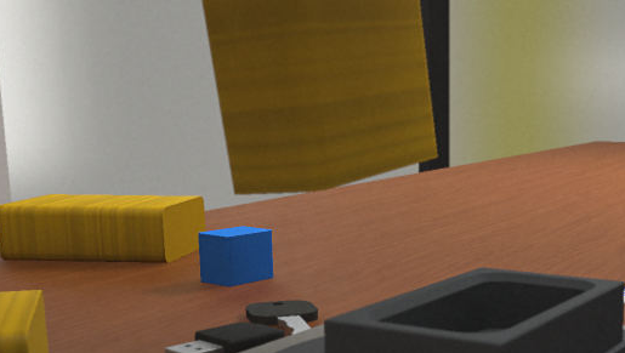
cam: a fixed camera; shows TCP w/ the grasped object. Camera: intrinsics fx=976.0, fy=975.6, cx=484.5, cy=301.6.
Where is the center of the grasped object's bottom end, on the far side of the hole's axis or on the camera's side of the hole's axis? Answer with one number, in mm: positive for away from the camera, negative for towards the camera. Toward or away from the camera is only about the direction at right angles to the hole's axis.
20
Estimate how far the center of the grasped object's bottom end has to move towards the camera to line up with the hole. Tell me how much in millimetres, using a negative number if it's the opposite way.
20
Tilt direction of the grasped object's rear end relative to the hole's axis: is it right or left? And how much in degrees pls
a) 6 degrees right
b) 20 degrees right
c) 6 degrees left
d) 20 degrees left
c
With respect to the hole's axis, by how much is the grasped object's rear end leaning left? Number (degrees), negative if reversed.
6
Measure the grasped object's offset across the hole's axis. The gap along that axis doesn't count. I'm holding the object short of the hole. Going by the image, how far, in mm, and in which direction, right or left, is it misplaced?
34 mm, left
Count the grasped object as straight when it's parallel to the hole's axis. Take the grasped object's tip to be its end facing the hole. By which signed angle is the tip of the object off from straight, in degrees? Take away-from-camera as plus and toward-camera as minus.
+2°
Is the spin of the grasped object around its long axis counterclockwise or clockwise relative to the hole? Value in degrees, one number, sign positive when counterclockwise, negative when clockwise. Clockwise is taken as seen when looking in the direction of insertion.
1
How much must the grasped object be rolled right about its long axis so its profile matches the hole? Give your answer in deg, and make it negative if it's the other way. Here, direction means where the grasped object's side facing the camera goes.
-1
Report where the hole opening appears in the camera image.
(488, 298)
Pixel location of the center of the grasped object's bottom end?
(343, 174)
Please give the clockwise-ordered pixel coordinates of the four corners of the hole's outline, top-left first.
(362, 316), (490, 272), (595, 282), (487, 333)
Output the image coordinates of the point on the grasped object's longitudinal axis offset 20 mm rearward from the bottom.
(331, 90)
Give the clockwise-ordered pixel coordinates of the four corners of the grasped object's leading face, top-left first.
(226, 195), (360, 160), (443, 155), (320, 191)
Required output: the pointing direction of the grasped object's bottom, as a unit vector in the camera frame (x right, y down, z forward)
[0.10, 0.96, 0.25]
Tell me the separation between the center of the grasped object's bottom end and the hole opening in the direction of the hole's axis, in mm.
27
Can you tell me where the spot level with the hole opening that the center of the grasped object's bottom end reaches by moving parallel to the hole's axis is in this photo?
(345, 282)
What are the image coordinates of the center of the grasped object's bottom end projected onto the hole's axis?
(489, 181)
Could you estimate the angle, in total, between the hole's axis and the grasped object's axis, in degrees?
7
